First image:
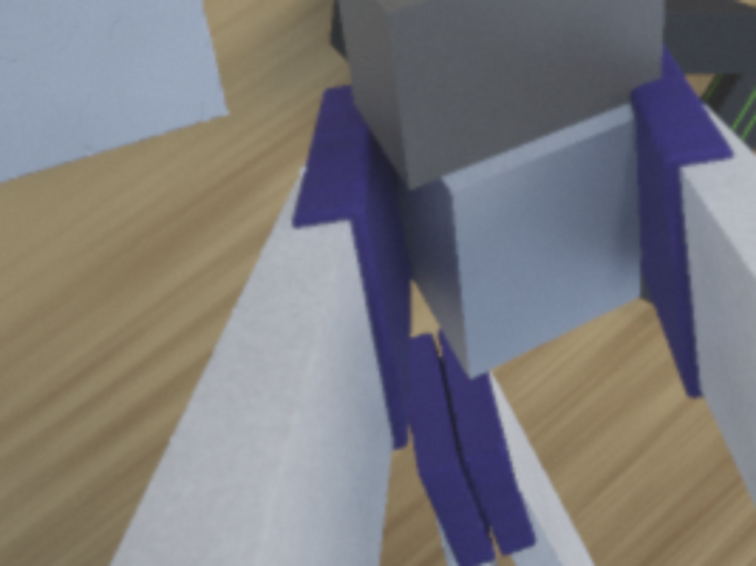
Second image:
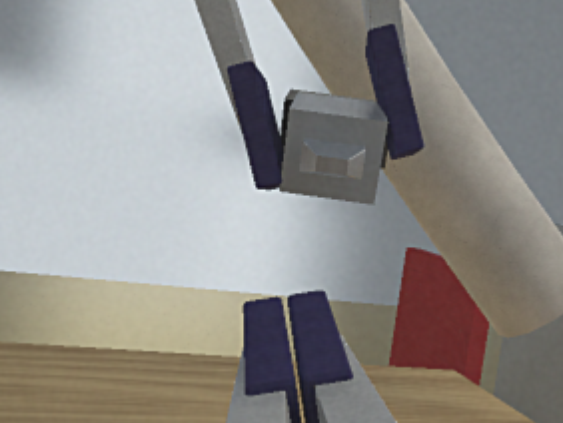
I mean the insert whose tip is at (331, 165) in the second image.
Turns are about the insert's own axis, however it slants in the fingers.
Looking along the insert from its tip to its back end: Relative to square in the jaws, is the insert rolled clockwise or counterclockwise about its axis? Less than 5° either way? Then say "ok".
clockwise

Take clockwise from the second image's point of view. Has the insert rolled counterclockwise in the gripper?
no
